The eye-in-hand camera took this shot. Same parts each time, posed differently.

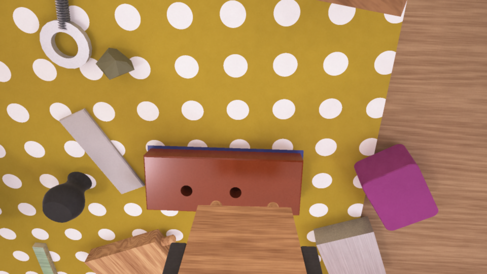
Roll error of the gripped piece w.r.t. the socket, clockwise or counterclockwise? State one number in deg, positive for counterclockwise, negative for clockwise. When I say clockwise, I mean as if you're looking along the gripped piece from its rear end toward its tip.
0
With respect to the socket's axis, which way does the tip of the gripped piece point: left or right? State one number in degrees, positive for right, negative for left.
-2
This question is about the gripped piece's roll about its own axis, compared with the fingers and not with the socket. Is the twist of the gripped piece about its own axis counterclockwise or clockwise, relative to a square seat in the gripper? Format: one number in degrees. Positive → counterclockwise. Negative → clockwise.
0
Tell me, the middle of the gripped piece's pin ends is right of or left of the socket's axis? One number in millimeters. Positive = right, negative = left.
19.3
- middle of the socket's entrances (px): (210, 191)
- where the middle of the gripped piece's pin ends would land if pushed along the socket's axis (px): (245, 187)
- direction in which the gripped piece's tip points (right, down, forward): [0.02, -0.31, 0.95]

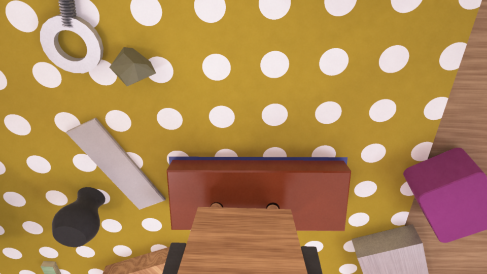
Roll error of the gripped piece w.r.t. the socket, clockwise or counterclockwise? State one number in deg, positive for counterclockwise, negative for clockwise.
-1
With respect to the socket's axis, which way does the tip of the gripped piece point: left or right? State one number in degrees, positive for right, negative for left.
0
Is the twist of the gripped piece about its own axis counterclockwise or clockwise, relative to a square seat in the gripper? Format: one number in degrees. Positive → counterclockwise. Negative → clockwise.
0
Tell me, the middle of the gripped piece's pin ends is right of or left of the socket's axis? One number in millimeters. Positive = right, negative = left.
-0.2
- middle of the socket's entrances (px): (244, 208)
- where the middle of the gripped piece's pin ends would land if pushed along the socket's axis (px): (244, 208)
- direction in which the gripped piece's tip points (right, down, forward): [0.01, -0.27, 0.96]

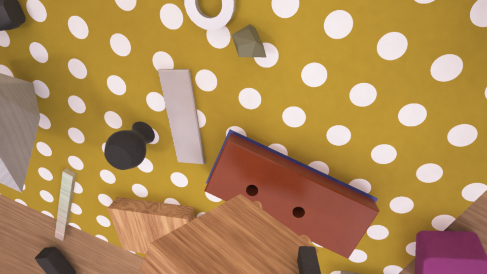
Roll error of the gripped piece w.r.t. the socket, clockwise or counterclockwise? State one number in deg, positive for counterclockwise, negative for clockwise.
-1
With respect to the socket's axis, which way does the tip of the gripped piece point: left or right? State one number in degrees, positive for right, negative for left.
21
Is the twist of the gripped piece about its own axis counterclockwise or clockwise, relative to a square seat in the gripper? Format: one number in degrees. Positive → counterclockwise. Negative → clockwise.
-26
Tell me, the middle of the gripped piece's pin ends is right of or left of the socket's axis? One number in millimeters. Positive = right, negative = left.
3.5
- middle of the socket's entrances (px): (275, 201)
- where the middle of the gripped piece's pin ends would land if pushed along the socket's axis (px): (281, 204)
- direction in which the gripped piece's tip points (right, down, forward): [0.47, -0.11, 0.88]

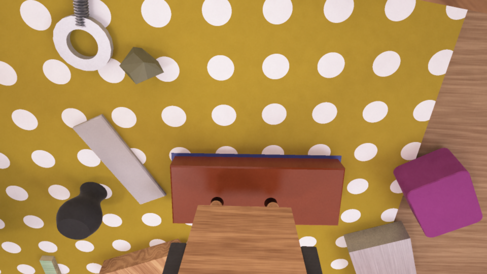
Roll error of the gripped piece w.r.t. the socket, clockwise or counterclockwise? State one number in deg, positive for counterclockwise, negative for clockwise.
0
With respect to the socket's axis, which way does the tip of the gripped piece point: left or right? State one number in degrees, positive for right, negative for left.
1
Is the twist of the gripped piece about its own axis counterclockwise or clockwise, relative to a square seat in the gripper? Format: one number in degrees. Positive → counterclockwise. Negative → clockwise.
0
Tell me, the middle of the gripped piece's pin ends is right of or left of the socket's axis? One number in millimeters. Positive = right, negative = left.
0.2
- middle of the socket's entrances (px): (244, 203)
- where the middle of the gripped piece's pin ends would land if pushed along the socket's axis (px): (244, 198)
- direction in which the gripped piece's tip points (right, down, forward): [0.02, -0.31, 0.95]

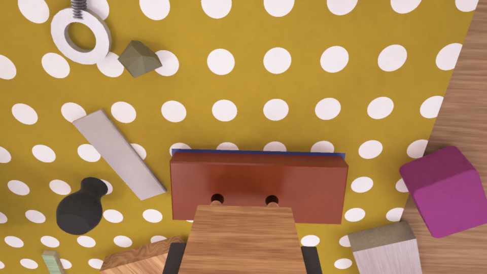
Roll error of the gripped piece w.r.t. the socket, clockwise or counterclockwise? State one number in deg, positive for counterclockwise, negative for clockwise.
0
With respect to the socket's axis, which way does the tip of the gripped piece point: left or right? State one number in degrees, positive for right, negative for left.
0
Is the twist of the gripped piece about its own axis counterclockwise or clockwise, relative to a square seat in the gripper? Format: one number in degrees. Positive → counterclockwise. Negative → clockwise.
0
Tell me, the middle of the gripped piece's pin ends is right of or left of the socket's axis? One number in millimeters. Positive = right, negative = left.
0.0
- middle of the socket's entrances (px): (244, 200)
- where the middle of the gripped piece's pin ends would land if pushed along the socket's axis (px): (244, 200)
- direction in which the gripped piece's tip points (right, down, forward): [0.02, -0.31, 0.95]
